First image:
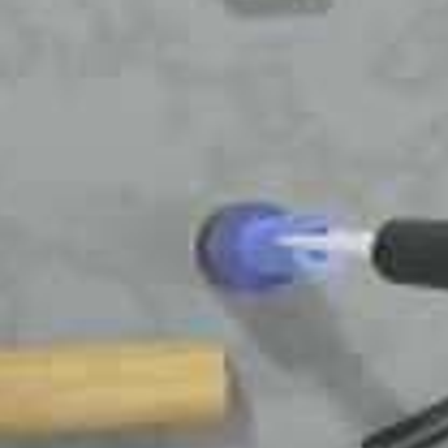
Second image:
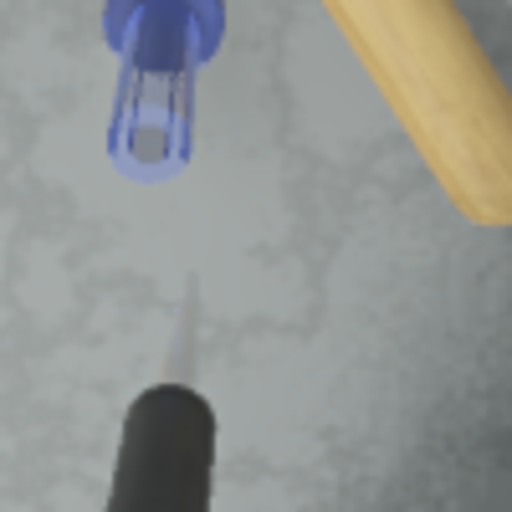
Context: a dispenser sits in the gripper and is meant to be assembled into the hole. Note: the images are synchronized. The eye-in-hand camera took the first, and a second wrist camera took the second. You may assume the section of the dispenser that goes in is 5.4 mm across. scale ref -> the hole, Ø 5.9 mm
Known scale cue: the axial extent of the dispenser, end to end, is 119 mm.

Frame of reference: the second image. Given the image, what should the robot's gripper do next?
Swing the dispenser's tail end 2° right and 8° away from the camera, pivoting on its tip. Shift the dispenser 7.0 mm left and 9.8 mm toward the camera. Then guide it straight in.
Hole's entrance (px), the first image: [320, 243]
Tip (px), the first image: [281, 240]
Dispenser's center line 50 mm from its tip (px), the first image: [416, 252]
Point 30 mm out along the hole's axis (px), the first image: [369, 240]
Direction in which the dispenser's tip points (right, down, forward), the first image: [-0.56, -0.05, 0.82]
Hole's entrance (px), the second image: [149, 144]
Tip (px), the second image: [192, 275]
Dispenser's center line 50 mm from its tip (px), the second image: [167, 446]
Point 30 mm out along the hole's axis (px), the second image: [137, 244]
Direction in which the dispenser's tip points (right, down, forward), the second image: [0.00, -0.17, 0.99]
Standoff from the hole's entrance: 18.1 mm
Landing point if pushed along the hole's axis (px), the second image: [194, 214]
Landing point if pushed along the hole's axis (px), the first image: [256, 242]

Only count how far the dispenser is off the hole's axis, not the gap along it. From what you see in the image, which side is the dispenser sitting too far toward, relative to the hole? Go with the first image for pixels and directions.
The left
